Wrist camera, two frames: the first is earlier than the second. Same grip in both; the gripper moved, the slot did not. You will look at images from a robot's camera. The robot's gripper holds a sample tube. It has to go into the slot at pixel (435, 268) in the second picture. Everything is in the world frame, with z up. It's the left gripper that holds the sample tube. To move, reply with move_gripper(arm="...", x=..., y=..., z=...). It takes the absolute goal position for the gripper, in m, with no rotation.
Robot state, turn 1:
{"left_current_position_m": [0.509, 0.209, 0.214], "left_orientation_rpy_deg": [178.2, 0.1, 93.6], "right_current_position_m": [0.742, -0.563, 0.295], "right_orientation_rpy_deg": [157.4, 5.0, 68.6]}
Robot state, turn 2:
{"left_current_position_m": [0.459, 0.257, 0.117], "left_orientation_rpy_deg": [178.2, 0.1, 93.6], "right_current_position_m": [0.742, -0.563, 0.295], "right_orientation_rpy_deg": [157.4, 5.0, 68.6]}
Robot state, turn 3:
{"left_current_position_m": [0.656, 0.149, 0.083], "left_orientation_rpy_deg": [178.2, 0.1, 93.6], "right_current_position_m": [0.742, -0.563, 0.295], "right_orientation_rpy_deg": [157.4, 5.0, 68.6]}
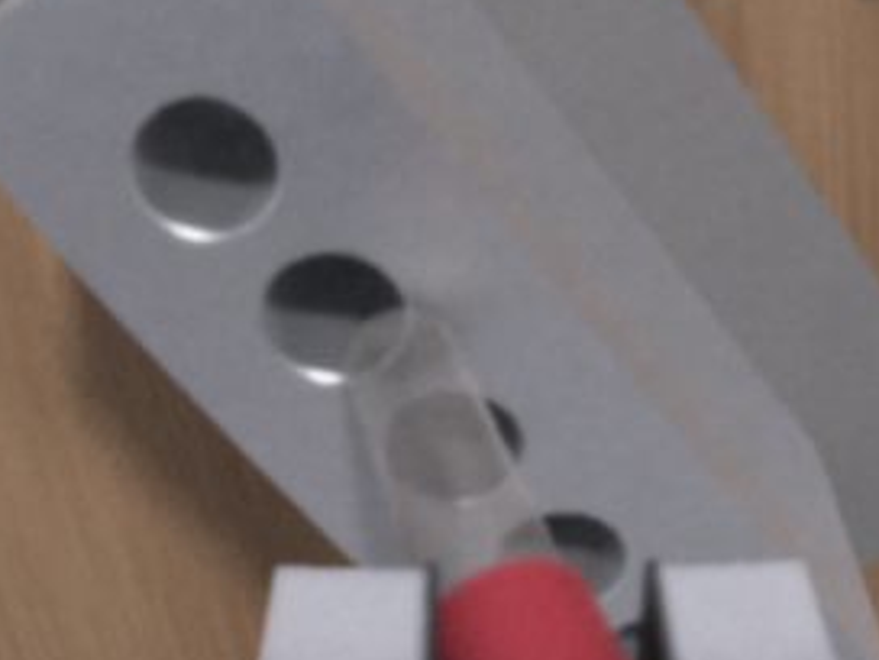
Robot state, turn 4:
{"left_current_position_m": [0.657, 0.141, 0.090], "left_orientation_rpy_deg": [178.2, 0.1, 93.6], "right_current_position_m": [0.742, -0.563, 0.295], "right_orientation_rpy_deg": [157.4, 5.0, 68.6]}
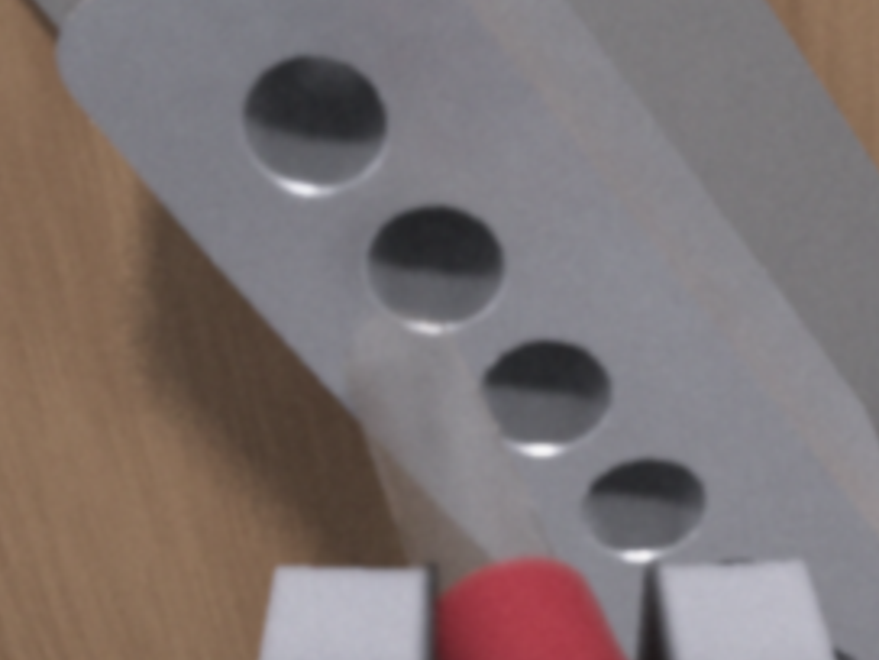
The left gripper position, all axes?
[0.657, 0.141, 0.090]

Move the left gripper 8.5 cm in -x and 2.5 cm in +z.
move_gripper(arm="left", x=0.572, y=0.141, z=0.115)

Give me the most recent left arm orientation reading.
[178.2, 0.1, 93.6]

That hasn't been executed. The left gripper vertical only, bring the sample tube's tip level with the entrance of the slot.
move_gripper(arm="left", x=0.657, y=0.141, z=0.082)
